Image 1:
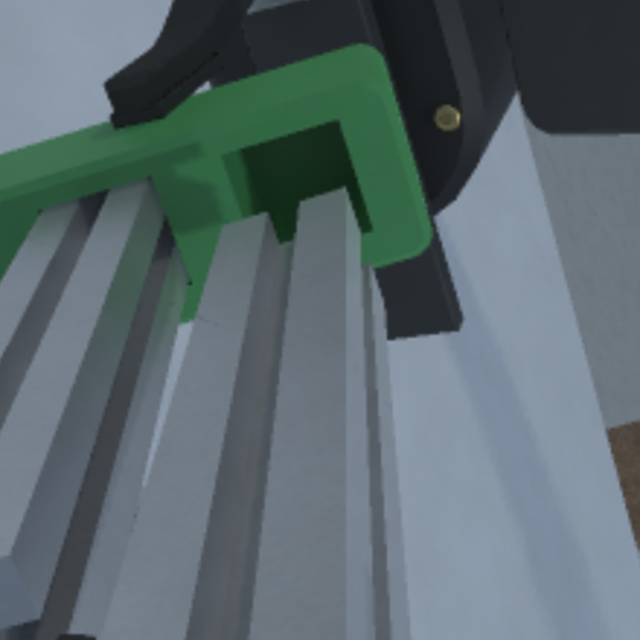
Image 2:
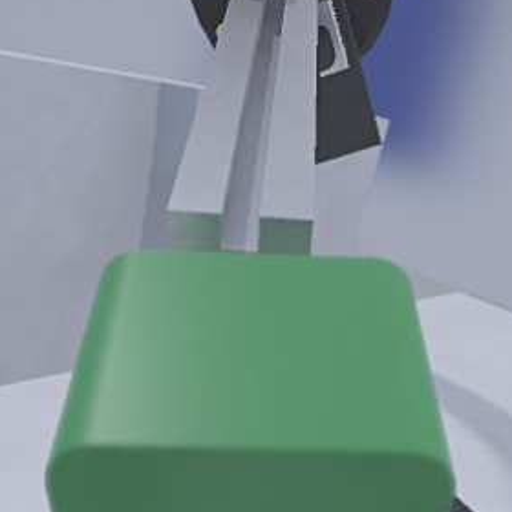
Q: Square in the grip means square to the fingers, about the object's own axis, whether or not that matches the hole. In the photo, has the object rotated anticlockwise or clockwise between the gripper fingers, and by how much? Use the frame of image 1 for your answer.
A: It has rotated 22° anticlockwise between the fingers.
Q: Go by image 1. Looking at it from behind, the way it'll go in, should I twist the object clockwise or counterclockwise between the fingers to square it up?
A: clockwise
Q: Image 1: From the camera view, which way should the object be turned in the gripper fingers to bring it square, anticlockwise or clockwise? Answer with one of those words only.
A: clockwise
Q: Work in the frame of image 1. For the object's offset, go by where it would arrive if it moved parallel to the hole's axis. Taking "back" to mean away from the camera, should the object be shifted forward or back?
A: forward
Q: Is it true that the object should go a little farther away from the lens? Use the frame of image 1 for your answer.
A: No
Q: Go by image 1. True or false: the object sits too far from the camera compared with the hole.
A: True
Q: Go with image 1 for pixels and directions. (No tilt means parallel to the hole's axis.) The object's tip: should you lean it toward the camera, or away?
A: toward
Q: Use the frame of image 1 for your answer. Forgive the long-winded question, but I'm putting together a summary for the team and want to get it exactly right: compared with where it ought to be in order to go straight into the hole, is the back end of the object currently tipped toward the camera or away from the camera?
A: Toward
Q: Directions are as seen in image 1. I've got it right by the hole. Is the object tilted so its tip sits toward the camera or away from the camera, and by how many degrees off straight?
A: Tip away from the camera, 2°
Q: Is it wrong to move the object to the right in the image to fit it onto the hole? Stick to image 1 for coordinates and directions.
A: Yes
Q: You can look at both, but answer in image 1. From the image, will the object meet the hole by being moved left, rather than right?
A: Yes
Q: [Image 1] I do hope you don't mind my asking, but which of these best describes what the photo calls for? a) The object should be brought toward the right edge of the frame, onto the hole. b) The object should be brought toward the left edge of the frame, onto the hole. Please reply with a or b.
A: b
